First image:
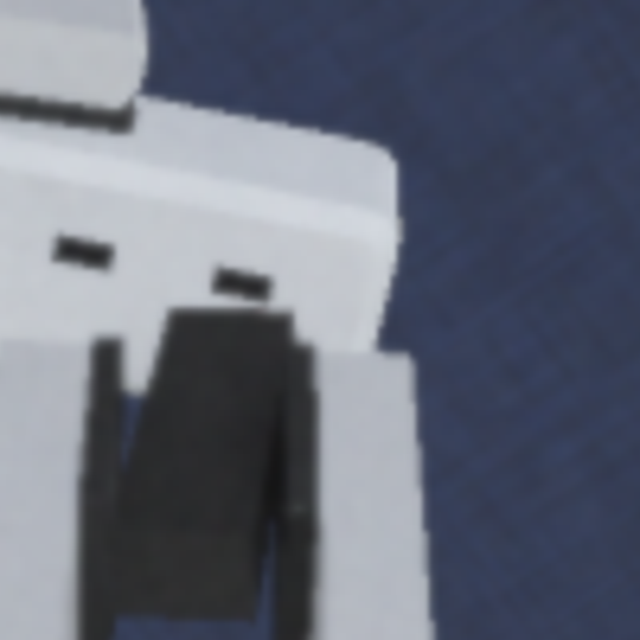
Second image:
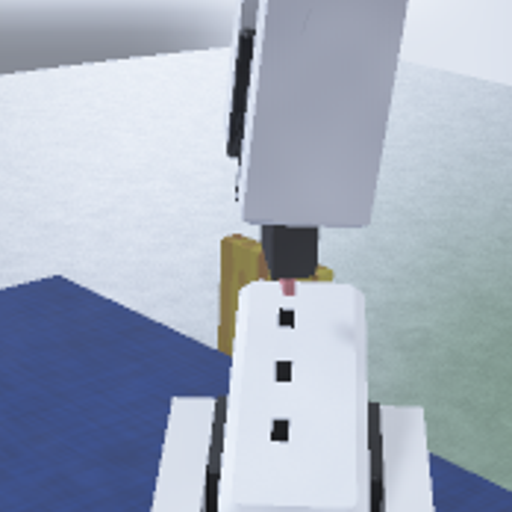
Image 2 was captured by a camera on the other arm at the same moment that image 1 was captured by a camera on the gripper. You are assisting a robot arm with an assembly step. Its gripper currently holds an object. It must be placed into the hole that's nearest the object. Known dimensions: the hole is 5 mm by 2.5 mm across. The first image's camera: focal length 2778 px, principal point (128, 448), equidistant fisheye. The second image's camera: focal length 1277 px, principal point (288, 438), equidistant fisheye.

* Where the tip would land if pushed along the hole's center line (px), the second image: (286, 317)
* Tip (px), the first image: (240, 316)
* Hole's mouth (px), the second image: (286, 318)

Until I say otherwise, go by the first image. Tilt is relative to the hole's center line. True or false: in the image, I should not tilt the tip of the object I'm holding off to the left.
False

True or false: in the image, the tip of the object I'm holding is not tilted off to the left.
True
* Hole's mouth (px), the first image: (242, 285)

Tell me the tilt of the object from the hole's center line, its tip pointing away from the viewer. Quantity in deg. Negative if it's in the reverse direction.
0

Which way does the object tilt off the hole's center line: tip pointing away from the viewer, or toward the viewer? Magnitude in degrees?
0 deg
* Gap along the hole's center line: 6 mm

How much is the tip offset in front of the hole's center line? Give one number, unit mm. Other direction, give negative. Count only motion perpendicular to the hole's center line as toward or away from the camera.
0

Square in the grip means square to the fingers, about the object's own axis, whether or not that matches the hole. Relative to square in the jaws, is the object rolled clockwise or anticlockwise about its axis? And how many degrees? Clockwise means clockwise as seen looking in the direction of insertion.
Can't tell exactly from this view: probably between 17 deg clockwise and 12 deg anticlockwise. A closer look or another angle would help.
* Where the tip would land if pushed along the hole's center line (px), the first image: (243, 284)
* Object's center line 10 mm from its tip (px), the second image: (288, 236)
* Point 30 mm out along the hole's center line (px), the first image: (222, 463)
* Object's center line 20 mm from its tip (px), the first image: (213, 434)
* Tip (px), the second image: (287, 287)

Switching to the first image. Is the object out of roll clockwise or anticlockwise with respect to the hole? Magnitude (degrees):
Can't tell exactly from this view: somewhere between 2 deg anticlockwise and 31 deg anticlockwise. A closer look or another angle would help.
